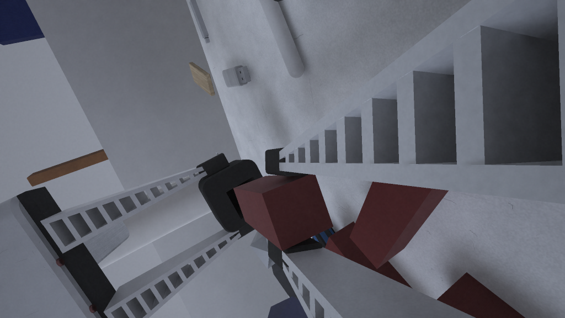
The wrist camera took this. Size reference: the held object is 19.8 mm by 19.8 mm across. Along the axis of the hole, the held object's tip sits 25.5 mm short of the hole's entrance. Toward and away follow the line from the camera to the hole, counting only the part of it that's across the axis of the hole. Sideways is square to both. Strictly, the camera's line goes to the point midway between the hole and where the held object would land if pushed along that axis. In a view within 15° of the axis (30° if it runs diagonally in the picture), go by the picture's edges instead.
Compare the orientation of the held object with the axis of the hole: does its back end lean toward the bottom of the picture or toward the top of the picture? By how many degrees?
Up, 1.5°
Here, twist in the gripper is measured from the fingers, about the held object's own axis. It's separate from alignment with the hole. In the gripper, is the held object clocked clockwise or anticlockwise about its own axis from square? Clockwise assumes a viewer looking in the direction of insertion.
Anticlockwise
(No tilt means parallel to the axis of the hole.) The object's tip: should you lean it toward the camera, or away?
toward
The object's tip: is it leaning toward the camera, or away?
away
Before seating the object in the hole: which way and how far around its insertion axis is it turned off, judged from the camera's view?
clockwise 9.5°
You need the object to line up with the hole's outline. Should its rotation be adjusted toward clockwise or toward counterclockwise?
It should be adjusted toward counterclockwise.
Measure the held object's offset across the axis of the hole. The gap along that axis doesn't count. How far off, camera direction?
2.6 mm too close to the camera.
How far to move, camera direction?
2.6 mm away from the camera.
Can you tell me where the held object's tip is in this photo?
[255, 198]
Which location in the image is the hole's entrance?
[247, 197]
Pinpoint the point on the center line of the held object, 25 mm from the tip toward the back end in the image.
[266, 201]
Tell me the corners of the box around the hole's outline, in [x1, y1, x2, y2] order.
[226, 176, 267, 219]
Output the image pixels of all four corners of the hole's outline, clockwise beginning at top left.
[226, 192], [253, 176], [267, 202], [241, 219]
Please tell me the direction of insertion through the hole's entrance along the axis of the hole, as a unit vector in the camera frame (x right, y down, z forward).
[-0.36, 0.01, 0.93]
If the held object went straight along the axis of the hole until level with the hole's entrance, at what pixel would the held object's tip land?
[244, 193]
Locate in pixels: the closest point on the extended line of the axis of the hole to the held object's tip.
[258, 202]
